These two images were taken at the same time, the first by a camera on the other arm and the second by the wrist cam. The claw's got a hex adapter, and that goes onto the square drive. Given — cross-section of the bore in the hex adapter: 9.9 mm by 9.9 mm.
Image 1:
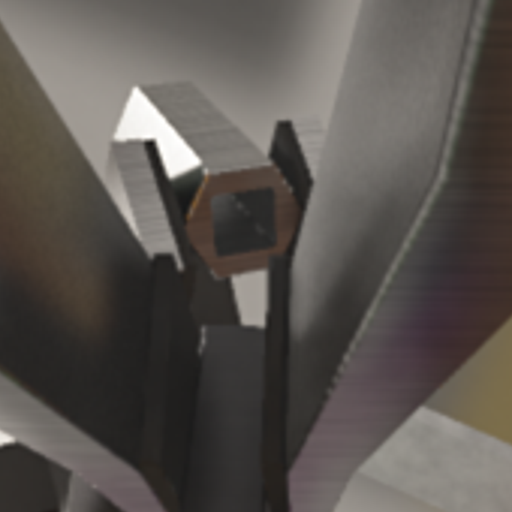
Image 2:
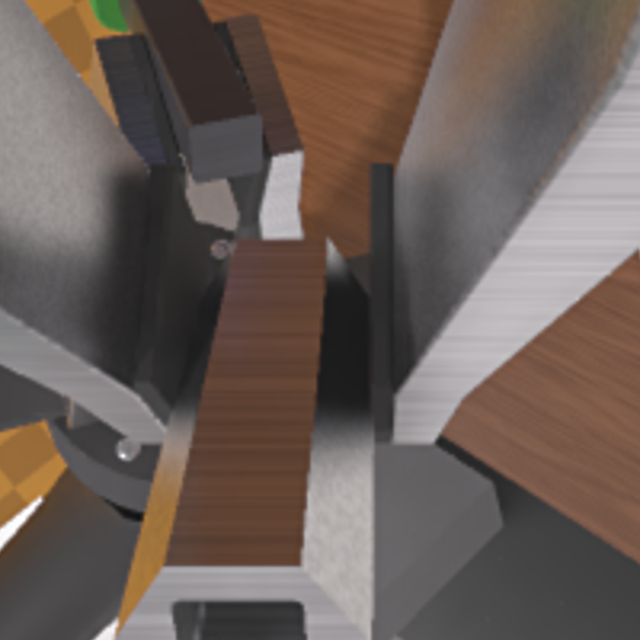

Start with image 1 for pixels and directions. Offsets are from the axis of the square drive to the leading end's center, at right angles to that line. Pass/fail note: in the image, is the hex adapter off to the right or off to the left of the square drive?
Off to the left
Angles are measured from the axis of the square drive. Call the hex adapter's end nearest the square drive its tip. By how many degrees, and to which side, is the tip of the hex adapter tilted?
20.7° to the right
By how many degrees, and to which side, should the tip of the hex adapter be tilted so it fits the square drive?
20.7° to the left
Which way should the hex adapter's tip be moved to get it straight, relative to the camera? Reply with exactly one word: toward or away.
away
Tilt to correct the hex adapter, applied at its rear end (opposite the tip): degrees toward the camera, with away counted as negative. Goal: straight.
16.3°
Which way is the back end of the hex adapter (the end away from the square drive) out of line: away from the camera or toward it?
Away from the camera
